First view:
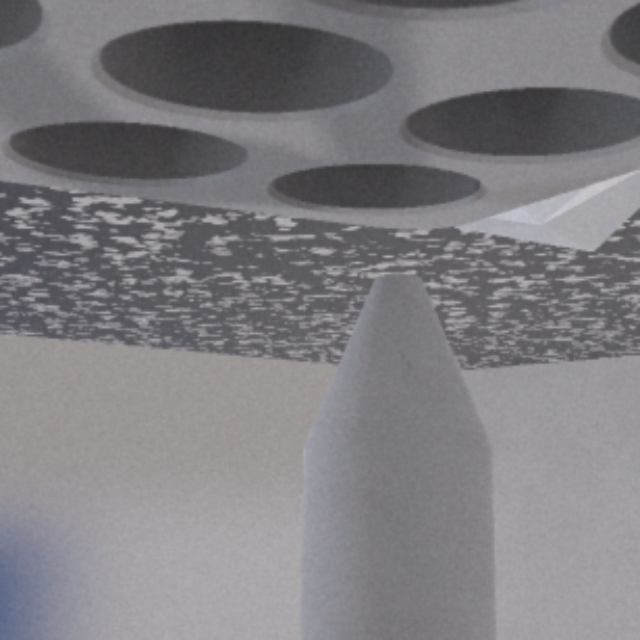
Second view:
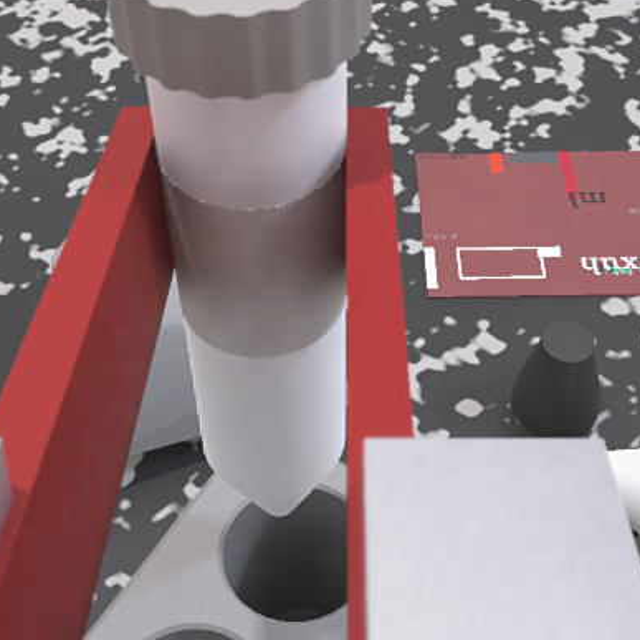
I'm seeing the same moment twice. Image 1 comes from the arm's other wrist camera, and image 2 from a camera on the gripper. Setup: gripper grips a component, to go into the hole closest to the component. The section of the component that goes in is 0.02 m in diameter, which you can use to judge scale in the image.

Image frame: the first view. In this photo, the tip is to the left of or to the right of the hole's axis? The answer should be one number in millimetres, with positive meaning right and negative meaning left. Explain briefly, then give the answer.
Tip at x=398, y=277, hole at x=376, y=191
Gap along the axis ≈ 9.0 mm
Pushed straight in, it lands at x=398, y=197
Its miss has a component of 21.3 px right
Scale that way ≈ 8.97 px/mm
Offset = 21.3 / 8.97 = 2.4 mm
So: 2.4
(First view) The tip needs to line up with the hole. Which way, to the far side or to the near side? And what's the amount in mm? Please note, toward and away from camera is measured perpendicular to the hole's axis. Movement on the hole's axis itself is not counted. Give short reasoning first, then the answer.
The first view: tip at x=398, y=277, hole at x=376, y=191
The second view: tip at x=279, y=501, hole at x=296, y=549
Let g be the gap along the axis, d the offset away from the first view's camera, and s the offset to the right in the first view
s ≈ 2.4 mm
In the first view it looks 9.5 mm out along the axis: 0.97 g + 0.23 d = 9.5
In the second view it looks 7.0 mm out along the axis: 0.48 g + 0.87 d + 0.08 s = 7.0
Solving: g = 9.1 mm, d = 2.8 mm
So: near side, 2.8 mm
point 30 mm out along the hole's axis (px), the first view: x=375, y=475
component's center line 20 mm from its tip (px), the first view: x=398, y=466
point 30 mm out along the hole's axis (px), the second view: x=289, y=438
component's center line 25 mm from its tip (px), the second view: x=271, y=403
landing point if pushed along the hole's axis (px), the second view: x=281, y=532
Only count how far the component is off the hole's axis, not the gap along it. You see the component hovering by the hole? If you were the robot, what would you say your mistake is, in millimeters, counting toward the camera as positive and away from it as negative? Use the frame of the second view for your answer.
-3.1 mm
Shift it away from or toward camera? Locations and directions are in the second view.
Toward
